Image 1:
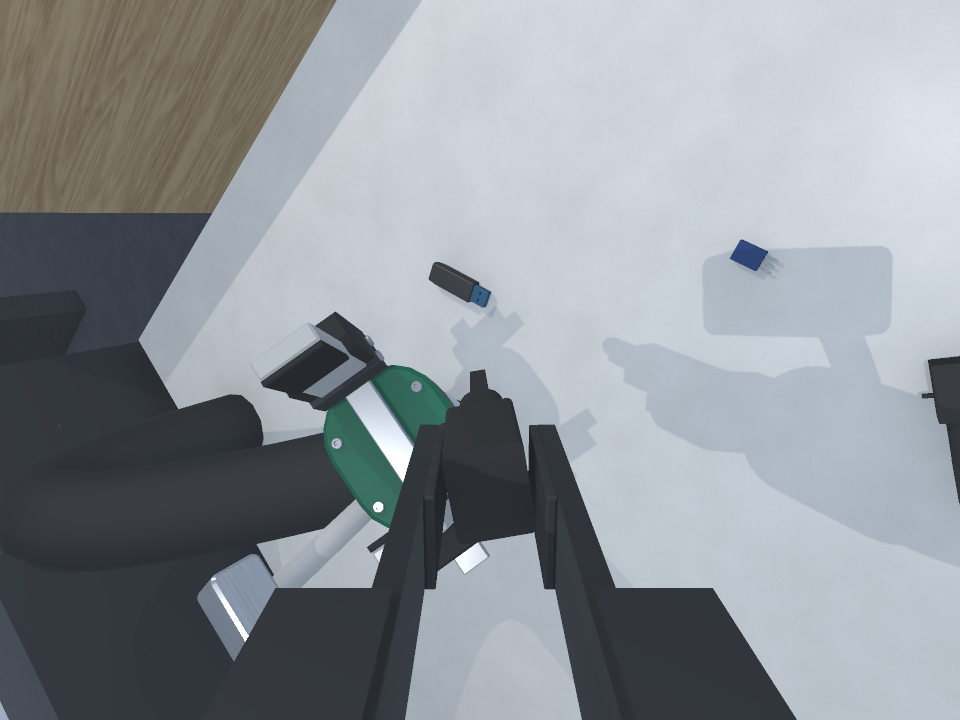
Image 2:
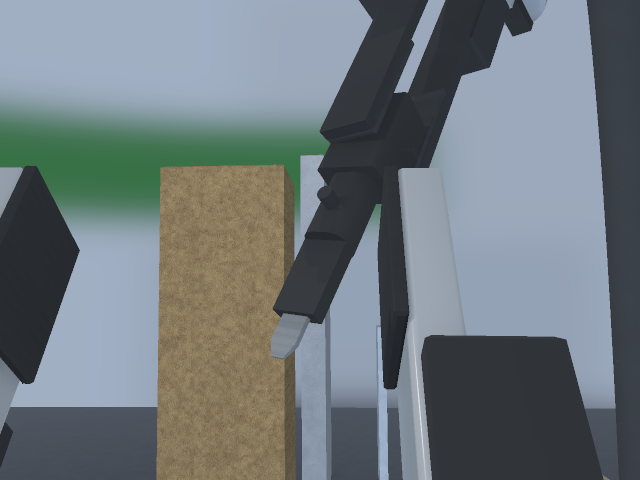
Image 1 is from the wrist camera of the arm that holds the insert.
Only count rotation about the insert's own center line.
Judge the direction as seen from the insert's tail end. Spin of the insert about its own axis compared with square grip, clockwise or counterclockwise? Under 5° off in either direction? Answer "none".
counterclockwise

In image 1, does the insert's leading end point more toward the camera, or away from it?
away

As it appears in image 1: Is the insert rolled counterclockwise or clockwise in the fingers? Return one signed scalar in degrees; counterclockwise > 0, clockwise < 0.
9.8

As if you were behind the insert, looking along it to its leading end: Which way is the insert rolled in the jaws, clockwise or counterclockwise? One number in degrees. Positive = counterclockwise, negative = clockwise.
9.8
